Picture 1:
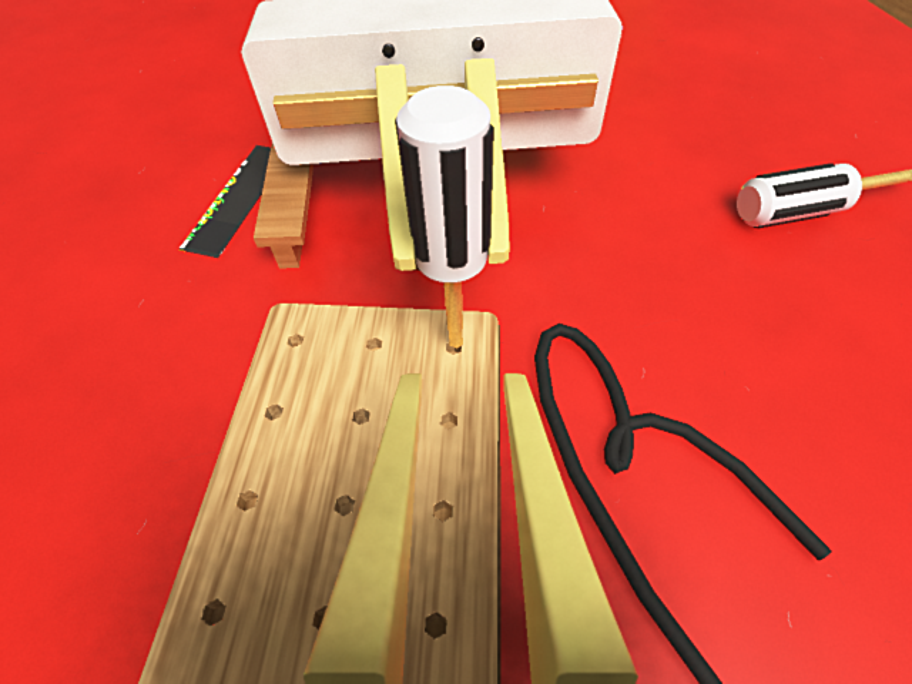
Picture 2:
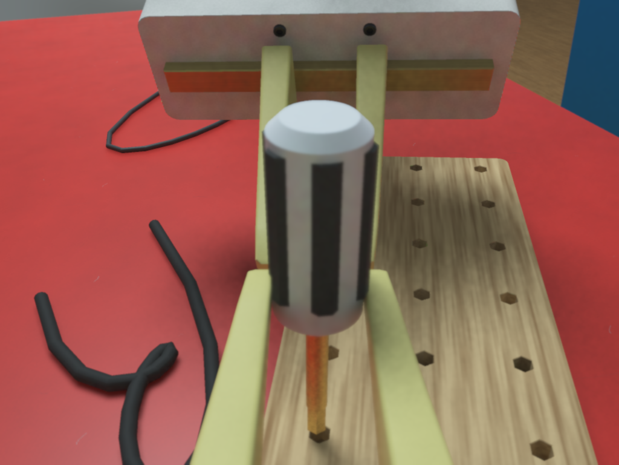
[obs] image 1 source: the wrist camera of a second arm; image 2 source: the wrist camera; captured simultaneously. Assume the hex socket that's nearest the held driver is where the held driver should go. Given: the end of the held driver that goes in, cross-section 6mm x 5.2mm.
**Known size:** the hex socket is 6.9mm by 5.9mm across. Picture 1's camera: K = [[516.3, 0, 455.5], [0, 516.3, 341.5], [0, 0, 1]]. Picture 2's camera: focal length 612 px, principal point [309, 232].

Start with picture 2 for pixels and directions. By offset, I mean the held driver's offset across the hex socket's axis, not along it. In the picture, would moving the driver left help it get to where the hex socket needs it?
No

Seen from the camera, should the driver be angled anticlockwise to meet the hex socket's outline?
No

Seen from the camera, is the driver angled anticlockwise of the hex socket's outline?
Yes

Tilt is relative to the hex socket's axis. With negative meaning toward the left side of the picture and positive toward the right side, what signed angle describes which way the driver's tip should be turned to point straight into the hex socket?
+2°
